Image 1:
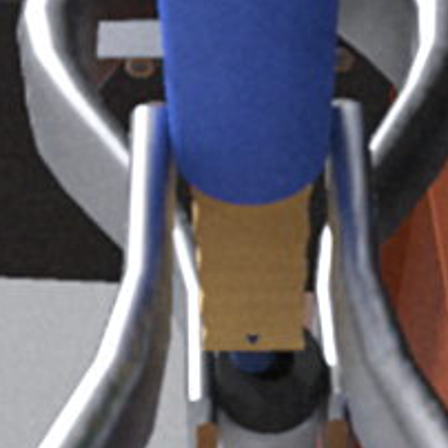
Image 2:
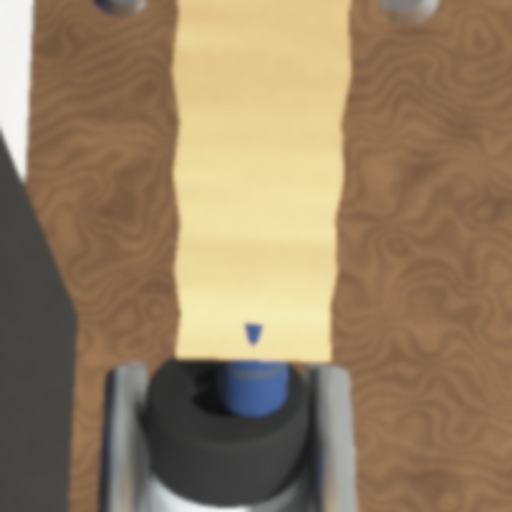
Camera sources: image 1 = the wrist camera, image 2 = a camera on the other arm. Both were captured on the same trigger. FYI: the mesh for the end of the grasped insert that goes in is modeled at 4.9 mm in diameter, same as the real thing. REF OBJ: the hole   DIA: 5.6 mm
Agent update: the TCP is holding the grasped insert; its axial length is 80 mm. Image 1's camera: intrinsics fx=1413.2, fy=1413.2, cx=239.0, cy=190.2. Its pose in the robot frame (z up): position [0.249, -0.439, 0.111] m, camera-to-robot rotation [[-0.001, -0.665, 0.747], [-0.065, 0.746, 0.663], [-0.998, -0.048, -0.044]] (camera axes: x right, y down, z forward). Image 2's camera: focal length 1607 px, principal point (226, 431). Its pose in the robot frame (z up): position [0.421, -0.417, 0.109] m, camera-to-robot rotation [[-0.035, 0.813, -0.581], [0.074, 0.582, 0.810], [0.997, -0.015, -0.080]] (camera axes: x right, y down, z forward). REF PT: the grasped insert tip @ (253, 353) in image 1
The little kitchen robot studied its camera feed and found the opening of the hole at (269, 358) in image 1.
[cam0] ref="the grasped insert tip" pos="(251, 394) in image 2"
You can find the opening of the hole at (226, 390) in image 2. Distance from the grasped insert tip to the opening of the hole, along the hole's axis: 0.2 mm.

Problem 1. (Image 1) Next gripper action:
Swing the grasped insert's tail end 2° to the far side, pivoting on its tip. Shift the grasped insert 2 mm right and 1 mm to the near side. Then guide it straight in.
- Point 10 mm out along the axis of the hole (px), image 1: (271, 308)
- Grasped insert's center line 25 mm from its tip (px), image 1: (251, 224)
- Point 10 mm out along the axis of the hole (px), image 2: (226, 281)
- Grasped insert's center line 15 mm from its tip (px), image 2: (257, 219)
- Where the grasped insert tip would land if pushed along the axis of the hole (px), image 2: (251, 396)
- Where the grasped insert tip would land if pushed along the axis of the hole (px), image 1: (252, 354)

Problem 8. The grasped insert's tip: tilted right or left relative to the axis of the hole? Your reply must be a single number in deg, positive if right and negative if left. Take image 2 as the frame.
-1
